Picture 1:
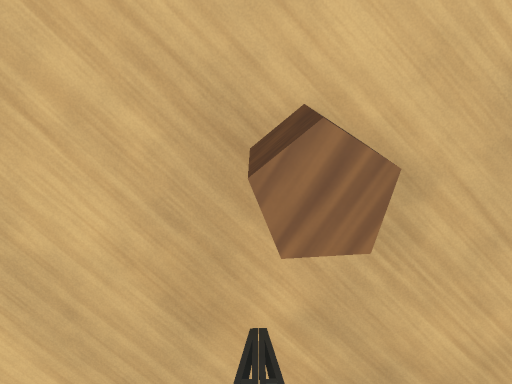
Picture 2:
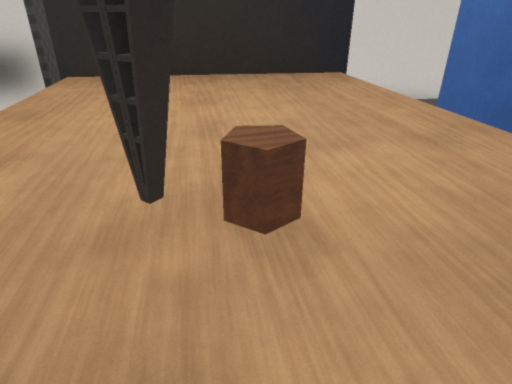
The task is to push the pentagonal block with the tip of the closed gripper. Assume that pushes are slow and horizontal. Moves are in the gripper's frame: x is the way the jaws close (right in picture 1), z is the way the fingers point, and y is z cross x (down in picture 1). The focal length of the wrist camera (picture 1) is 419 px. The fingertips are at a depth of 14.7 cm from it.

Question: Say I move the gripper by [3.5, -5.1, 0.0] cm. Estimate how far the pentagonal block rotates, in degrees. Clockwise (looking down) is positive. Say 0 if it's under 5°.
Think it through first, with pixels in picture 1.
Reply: The push goes from [258, 337] to [368, 196].
In picture 1, it goes mostly up.
The center of mass is at [314, 177]. Projected to the push's height, it's at [316, 181].
The push's line passes right of the center of mass.
Pushing up, right of the center of mass, turns it counterclockwise.
Answer: -35

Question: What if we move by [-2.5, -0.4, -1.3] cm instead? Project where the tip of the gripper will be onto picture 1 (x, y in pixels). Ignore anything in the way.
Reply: [178, 352]

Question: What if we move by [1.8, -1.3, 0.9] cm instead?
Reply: [307, 290]
